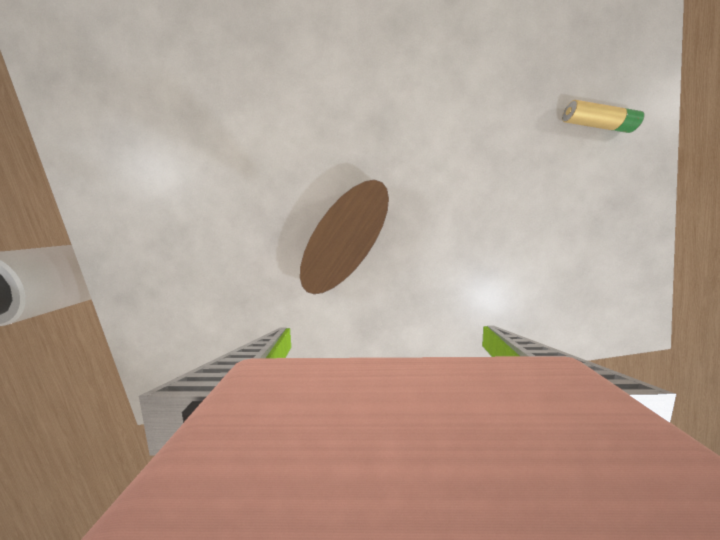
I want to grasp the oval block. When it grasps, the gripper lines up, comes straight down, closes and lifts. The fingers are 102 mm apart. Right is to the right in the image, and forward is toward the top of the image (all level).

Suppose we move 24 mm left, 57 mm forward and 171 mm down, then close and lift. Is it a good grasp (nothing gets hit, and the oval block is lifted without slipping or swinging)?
Yes

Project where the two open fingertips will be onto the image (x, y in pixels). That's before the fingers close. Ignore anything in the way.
[307, 222] and [400, 221]

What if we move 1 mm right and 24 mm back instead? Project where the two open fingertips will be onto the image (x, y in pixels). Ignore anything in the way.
[294, 378] and [480, 377]

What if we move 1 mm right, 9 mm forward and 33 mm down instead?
[305, 302] and [463, 300]
